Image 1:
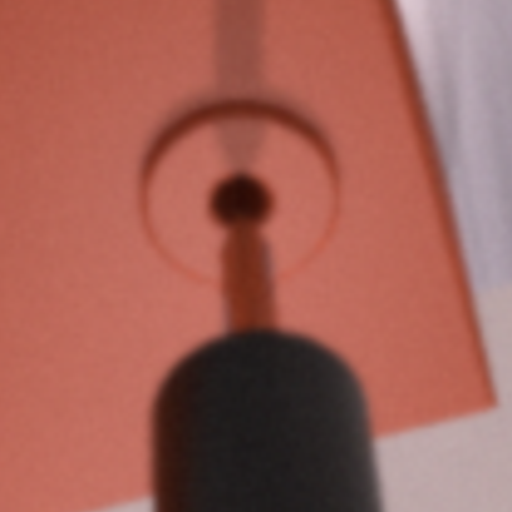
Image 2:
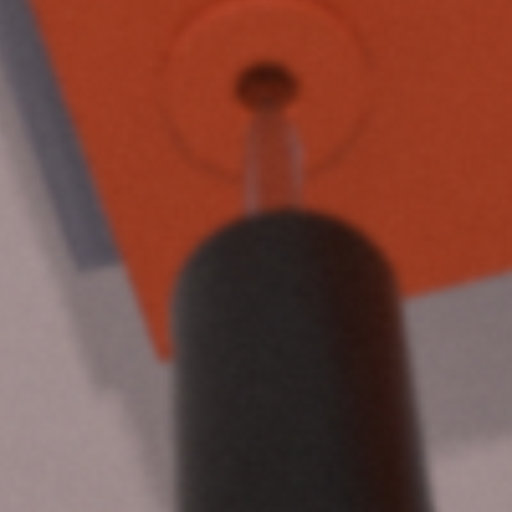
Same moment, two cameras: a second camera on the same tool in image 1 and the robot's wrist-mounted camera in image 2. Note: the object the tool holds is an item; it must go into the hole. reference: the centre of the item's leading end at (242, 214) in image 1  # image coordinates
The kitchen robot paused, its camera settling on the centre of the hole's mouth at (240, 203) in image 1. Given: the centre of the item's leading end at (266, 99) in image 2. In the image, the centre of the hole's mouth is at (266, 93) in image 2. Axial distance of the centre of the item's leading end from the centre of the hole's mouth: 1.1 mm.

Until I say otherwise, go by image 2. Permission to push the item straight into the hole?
Yes. It's lined up and straight, so push it straight in.
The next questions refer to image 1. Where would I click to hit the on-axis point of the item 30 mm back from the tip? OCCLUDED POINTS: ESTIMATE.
(266, 498)
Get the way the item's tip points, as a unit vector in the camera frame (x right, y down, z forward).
[-0.02, -0.50, 0.87]
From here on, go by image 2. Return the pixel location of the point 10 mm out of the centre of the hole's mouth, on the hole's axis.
(274, 176)
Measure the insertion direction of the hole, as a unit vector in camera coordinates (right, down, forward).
[-0.02, -0.50, 0.87]
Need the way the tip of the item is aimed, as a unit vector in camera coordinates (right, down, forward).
[-0.02, -0.50, 0.87]
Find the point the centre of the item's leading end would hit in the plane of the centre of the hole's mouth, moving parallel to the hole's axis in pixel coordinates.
(266, 90)
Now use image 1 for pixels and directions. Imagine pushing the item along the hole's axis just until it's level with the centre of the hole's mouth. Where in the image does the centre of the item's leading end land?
(241, 205)
